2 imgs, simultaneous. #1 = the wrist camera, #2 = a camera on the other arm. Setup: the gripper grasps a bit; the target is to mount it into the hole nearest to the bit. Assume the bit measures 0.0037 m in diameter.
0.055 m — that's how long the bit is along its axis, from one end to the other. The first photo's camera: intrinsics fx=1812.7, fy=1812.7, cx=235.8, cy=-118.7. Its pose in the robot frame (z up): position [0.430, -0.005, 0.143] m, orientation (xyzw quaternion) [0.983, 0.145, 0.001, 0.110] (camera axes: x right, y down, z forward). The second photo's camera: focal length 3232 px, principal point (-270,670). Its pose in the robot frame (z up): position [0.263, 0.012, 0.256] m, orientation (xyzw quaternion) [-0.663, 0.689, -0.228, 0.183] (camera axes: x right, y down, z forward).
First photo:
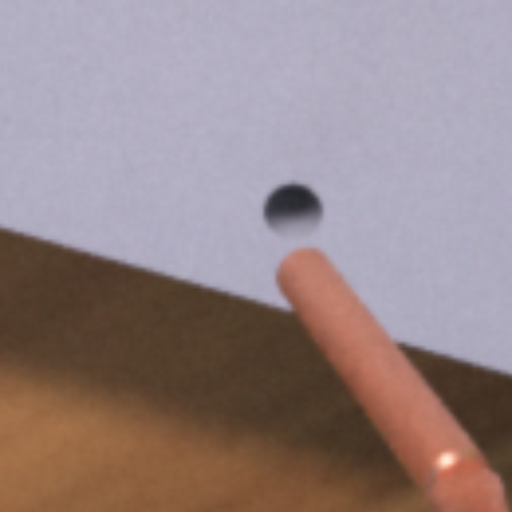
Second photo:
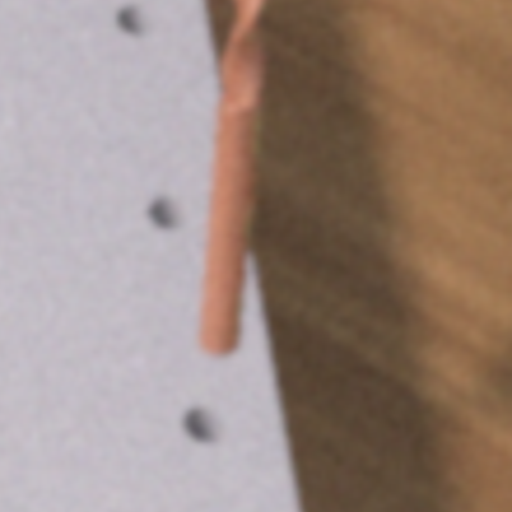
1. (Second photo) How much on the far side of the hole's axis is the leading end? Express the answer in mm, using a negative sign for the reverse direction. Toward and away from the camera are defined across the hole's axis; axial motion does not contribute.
0
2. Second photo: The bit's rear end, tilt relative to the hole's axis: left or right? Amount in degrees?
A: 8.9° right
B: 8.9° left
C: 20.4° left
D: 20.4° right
B
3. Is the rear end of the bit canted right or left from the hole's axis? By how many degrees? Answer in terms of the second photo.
Left, 8.9°
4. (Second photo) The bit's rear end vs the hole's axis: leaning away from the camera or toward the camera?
Away
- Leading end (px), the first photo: (301,271)
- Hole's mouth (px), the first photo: (293,211)
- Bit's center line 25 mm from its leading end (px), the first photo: (463,489)
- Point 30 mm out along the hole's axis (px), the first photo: (293,429)
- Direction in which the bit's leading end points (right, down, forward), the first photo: [-0.30, -0.26, 0.92]
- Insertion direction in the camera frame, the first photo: [0.03, -0.22, 0.98]
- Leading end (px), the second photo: (218,347)
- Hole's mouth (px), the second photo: (204,424)
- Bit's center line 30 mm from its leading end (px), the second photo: (245,40)
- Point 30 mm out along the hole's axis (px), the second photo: (265,204)
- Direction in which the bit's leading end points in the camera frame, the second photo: [0.02, 0.80, 0.60]
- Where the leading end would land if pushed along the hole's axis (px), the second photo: (198,421)
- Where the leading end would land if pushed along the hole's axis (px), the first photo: (300,206)
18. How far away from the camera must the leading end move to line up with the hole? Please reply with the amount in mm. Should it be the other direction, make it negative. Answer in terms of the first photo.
0
